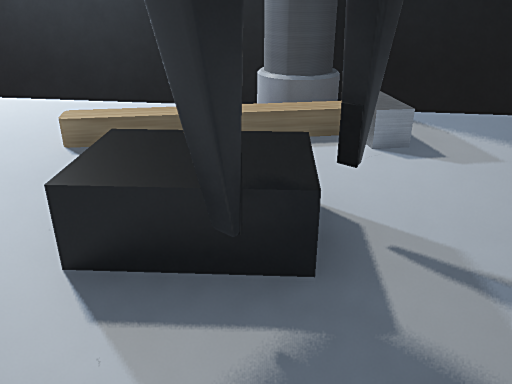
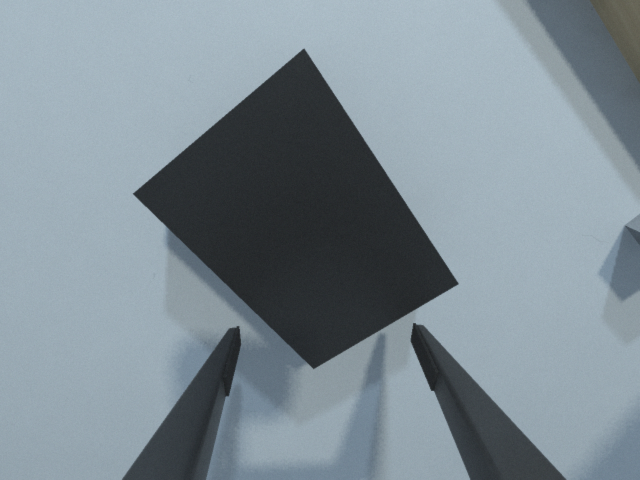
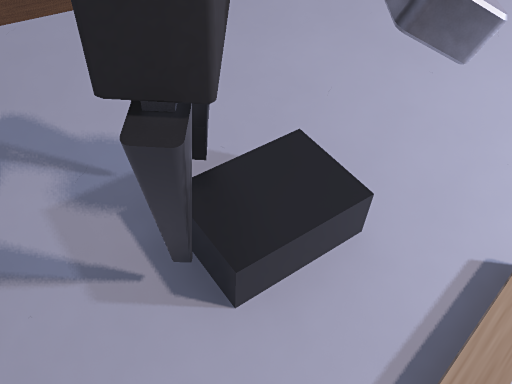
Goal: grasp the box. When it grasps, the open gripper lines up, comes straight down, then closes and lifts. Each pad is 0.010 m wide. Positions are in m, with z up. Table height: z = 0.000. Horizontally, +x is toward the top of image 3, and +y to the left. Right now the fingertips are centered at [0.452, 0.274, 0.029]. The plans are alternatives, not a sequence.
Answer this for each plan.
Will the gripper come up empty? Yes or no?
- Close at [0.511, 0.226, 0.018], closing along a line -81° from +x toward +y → Yes
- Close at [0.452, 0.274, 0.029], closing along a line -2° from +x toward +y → Yes
